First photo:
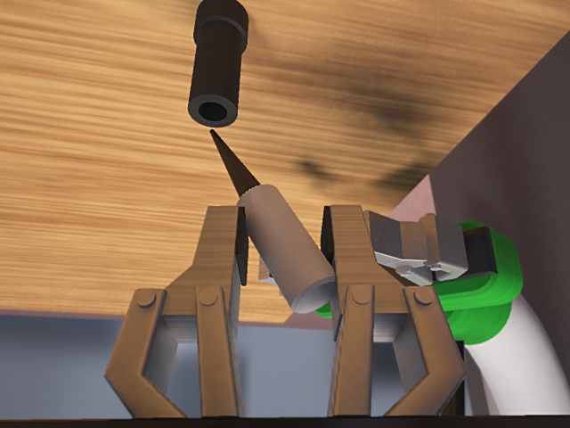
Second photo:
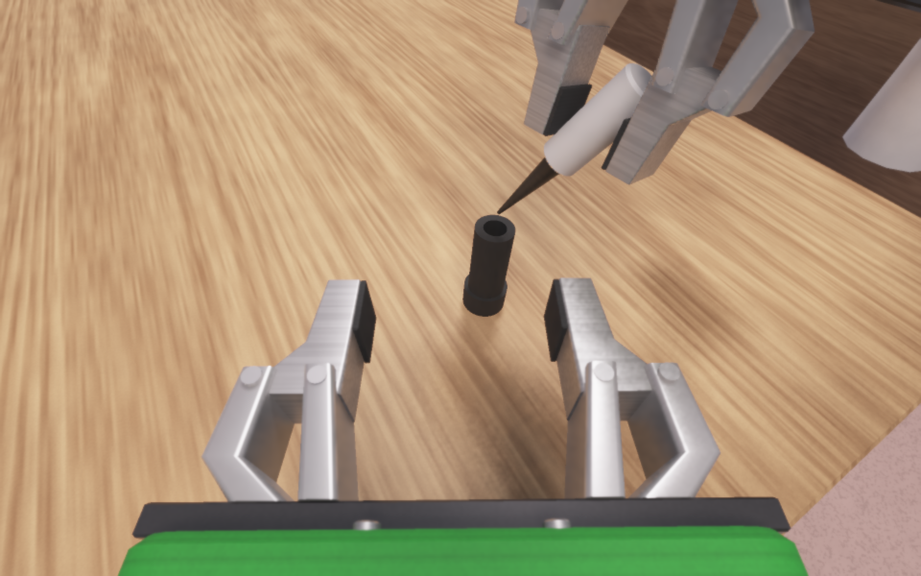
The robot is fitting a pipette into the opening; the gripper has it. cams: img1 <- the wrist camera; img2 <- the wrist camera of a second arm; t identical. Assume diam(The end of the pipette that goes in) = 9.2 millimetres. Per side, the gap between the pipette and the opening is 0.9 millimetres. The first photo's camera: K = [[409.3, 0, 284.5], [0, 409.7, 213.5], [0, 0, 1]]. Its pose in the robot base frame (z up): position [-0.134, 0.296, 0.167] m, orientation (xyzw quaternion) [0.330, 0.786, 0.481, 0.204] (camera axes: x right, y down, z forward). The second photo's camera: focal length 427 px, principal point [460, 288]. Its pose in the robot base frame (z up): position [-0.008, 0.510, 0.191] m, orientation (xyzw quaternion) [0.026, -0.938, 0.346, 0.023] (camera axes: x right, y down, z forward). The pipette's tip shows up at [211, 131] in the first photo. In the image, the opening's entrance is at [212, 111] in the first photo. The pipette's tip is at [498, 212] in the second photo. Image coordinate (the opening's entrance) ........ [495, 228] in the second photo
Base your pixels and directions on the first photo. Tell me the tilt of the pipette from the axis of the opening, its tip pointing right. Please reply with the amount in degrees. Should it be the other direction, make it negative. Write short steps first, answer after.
Tip at [211, 131]
50 mm back along its center line: [272, 225]
If it were straight, that would be at [198, 257]
The difference has a component of 67.4 px right
At about 3.22 px/mm, that's 67.4 / 3.22 = 20.9 mm
Its rear end leans asin(20.9 / 50) = 25° that way, so its tip points left
Answer: -25
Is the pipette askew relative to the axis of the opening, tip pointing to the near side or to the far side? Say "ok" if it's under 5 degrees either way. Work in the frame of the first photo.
Far side
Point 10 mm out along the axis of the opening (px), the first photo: [210, 132]
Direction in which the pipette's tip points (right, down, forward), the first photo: [-0.47, -0.69, 0.55]
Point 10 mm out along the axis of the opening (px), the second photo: [497, 211]
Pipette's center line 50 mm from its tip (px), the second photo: [580, 140]
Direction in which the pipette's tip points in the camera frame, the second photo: [-0.50, 0.37, 0.78]
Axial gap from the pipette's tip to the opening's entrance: 9.2 mm
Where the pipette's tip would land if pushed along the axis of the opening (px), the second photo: [495, 228]
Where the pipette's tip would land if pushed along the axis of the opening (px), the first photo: [213, 111]
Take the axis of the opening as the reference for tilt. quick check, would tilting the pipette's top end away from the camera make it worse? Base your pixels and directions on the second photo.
no
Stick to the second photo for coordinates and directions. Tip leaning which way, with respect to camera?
Away from the camera.
